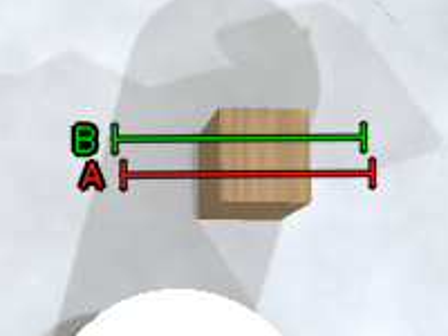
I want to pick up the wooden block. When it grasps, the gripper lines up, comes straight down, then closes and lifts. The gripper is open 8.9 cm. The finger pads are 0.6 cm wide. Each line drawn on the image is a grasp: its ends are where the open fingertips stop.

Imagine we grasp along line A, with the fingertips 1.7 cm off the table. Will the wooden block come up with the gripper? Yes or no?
Yes
